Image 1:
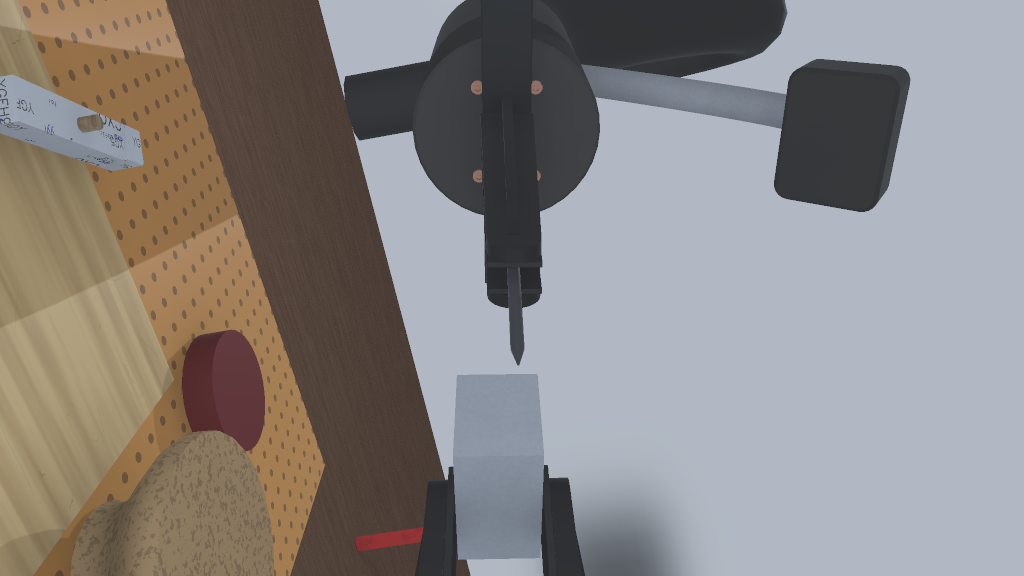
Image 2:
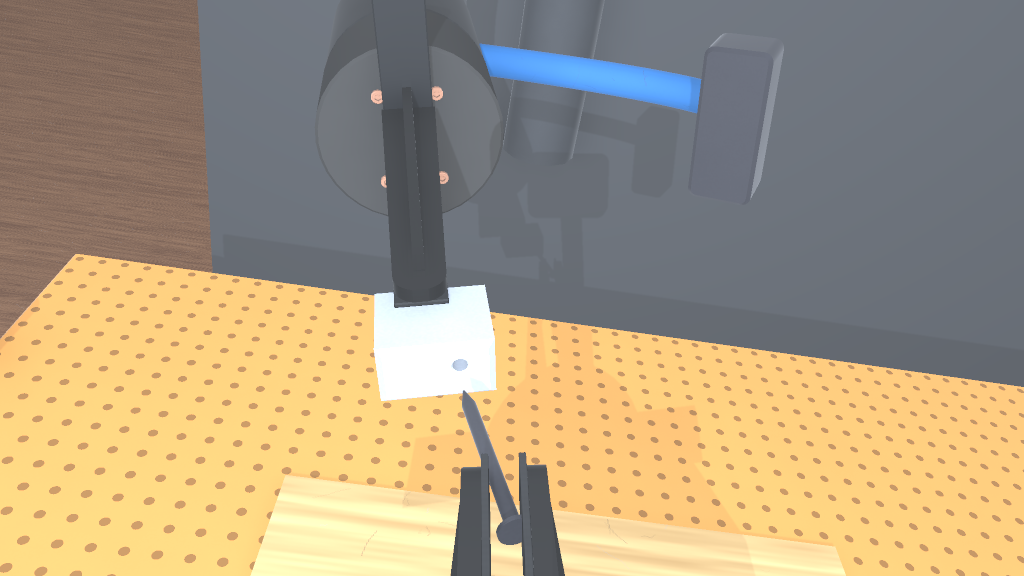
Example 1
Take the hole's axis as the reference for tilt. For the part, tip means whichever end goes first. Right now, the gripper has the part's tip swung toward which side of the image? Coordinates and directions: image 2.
Left

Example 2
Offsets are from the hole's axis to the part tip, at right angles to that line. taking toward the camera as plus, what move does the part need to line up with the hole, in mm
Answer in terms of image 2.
-3 mm
